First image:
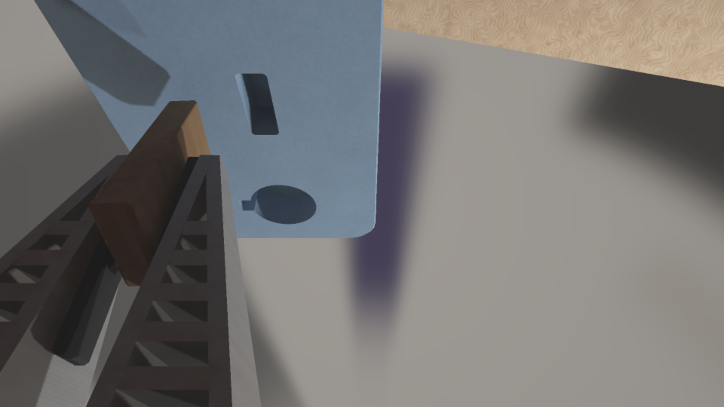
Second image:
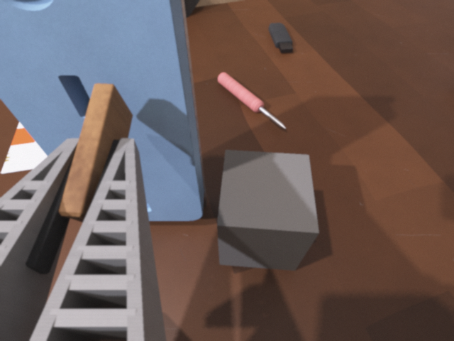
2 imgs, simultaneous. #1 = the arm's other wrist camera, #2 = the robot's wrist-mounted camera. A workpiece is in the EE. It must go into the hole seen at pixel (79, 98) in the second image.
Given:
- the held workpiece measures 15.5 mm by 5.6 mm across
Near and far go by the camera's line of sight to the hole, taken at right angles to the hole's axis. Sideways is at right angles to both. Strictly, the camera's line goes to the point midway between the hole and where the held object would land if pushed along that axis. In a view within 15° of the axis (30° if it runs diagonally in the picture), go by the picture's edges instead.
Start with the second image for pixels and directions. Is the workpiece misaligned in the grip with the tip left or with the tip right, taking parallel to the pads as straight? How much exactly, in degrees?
Right, 4°
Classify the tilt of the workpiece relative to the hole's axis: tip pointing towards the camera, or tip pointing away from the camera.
Towards
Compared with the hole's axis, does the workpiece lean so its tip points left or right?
Left
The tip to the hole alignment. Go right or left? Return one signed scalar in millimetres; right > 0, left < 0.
-8.8
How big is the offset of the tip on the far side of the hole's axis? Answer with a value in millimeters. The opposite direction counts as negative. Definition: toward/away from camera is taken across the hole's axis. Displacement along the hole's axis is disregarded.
-10.9
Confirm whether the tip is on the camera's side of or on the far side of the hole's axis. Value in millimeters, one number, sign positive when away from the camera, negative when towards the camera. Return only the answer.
-10.9
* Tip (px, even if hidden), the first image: [192, 134]
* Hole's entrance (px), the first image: [258, 106]
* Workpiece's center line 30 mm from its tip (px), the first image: [141, 225]
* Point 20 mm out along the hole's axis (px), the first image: [241, 179]
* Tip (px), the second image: [115, 99]
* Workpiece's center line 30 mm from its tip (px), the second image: [91, 199]
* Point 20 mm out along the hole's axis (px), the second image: [55, 146]
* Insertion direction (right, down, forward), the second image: [0.00, -0.80, 0.60]
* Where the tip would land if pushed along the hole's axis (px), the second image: [119, 88]
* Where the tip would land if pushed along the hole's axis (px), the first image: [198, 119]
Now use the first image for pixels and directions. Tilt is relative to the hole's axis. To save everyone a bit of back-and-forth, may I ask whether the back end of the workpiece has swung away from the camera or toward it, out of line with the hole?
Toward
